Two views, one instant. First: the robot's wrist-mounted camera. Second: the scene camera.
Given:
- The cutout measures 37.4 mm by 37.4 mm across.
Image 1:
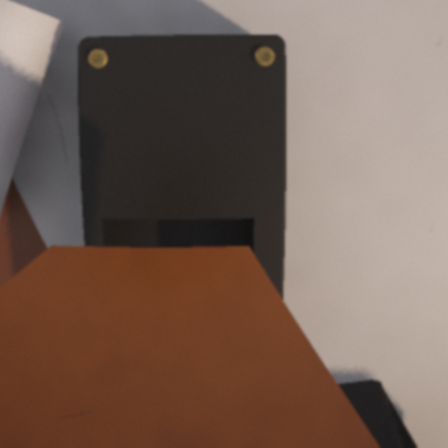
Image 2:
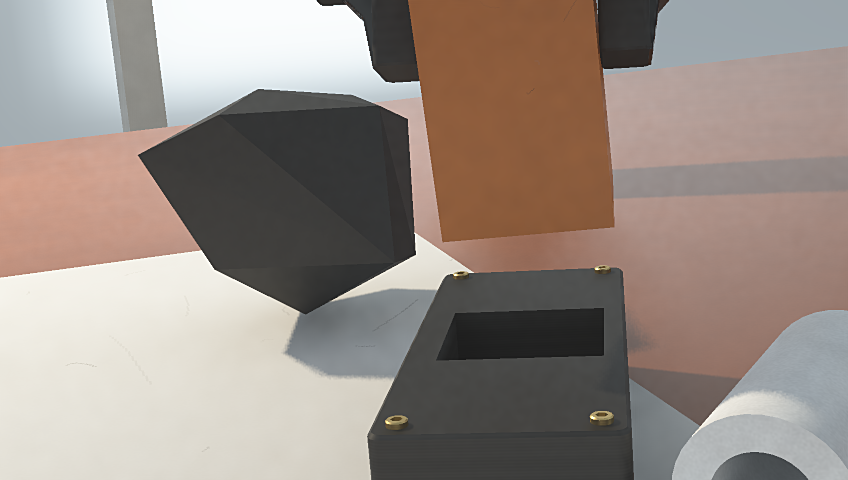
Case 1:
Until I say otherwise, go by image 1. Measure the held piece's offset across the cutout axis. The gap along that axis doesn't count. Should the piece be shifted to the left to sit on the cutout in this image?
No
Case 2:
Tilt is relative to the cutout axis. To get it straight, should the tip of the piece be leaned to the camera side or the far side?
Lean it 7° to the camera side.
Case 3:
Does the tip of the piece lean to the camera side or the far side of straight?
It leans to the far side, by 7°.
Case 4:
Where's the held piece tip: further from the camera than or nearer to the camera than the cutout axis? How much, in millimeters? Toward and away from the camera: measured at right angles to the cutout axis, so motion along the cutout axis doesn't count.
2 mm nearer
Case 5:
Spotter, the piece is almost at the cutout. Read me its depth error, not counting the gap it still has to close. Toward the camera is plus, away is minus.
+2 mm
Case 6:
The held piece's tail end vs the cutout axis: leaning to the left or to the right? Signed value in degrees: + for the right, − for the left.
1
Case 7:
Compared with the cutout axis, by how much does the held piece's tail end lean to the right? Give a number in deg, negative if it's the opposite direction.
1
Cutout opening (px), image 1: (179, 288)
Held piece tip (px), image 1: (152, 338)
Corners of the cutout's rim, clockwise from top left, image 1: (101, 218), (254, 218), (252, 349), (111, 348)
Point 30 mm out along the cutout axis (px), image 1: (172, 349)
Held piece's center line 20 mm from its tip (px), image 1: (145, 387)
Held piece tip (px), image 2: (531, 207)
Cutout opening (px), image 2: (524, 332)
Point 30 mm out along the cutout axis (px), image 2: (516, 209)
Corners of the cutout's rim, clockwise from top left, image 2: (455, 313), (604, 307), (603, 355), (435, 360)
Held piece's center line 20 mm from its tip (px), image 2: (522, 123)
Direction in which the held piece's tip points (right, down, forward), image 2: [0.14, 0.94, 0.32]
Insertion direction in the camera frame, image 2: [0.08, 0.97, 0.22]
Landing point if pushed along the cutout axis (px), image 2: (539, 336)
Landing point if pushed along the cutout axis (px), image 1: (163, 278)
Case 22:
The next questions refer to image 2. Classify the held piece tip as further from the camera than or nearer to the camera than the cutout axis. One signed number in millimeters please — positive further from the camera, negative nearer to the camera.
-3
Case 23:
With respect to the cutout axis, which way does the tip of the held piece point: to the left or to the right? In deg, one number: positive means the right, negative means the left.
3
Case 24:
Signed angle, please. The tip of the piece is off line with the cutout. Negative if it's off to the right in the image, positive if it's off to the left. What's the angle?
-3°
